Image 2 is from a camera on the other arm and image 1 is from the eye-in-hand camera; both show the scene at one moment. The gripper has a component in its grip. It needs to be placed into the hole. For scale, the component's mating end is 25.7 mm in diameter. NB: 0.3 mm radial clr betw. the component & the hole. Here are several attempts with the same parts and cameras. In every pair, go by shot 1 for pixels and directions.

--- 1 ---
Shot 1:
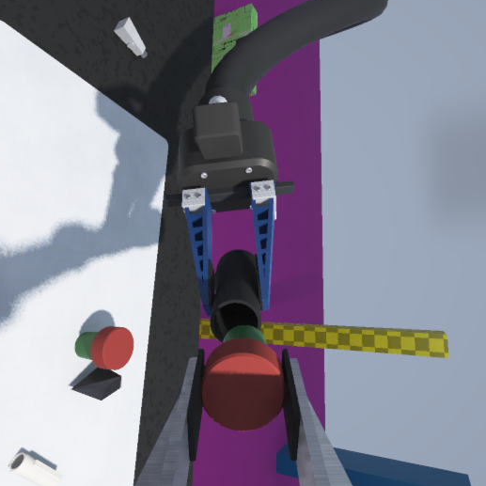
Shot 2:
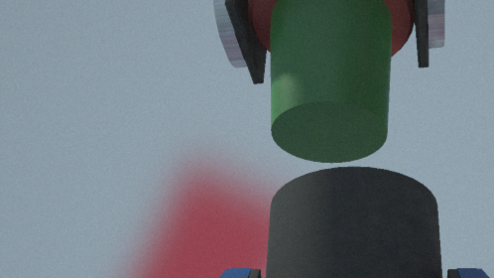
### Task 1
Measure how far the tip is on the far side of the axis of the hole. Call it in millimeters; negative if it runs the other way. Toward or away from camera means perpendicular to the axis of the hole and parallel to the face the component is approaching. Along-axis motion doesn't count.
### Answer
2.3

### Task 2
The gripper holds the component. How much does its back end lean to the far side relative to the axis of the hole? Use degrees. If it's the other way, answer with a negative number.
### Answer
-5
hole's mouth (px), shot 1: (235, 323)
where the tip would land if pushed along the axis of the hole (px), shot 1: (244, 327)

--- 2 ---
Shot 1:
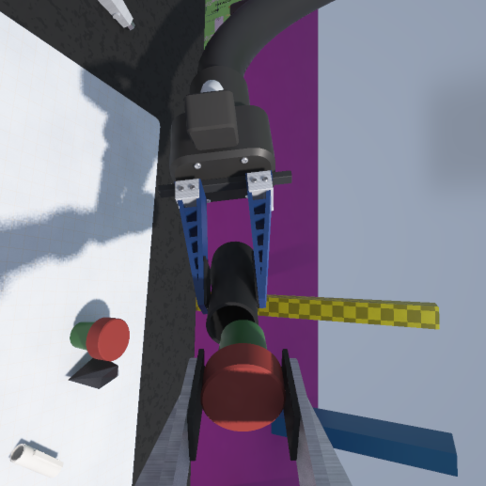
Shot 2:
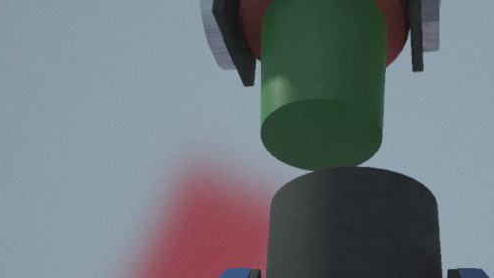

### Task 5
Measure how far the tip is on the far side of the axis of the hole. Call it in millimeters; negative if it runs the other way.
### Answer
-2.1

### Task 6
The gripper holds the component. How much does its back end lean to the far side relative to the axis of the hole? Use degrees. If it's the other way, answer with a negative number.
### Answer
0
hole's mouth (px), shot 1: (232, 325)
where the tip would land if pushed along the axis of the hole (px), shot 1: (242, 322)

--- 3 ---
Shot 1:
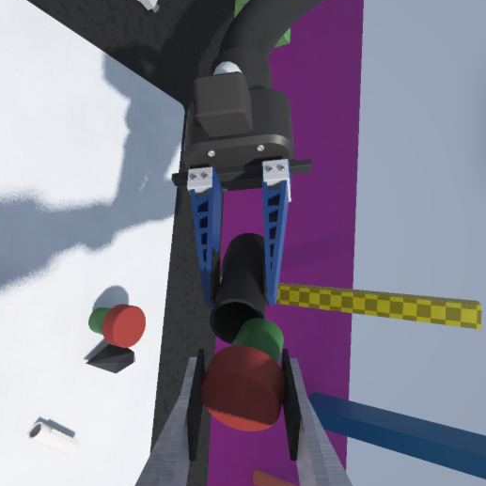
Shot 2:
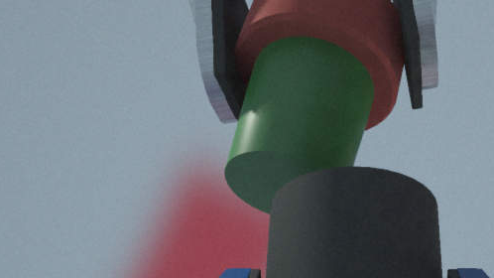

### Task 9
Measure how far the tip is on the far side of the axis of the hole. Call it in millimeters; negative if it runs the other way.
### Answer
0.8

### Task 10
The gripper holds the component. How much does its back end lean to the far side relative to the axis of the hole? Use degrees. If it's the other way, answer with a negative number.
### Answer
5
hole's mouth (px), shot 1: (236, 322)
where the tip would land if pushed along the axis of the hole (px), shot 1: (262, 327)

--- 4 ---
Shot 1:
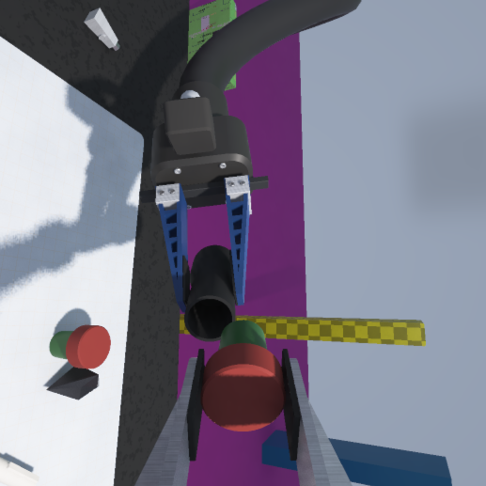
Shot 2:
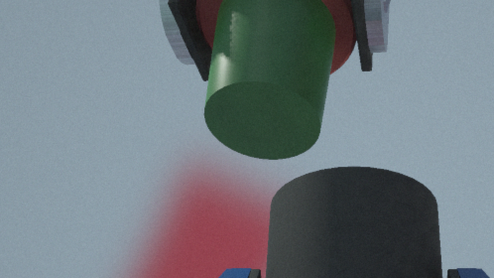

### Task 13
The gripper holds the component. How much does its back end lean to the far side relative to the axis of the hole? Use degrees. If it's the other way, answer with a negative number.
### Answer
4
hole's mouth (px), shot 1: (209, 319)
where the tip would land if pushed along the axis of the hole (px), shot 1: (241, 318)

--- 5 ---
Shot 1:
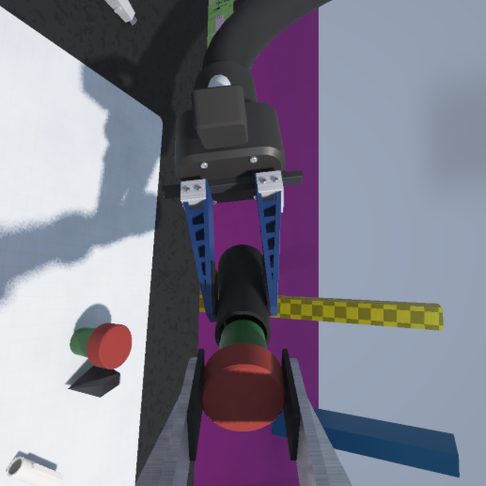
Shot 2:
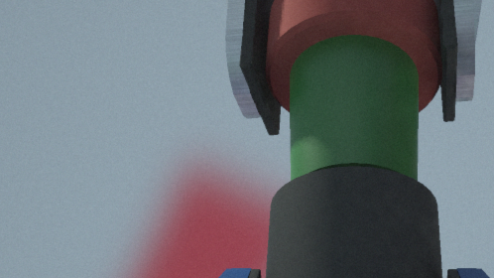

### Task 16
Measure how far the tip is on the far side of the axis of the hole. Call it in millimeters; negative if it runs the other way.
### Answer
0.0

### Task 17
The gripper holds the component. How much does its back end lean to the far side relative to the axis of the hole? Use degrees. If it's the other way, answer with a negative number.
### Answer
0
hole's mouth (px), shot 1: (242, 335)
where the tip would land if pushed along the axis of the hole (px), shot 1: (242, 335)
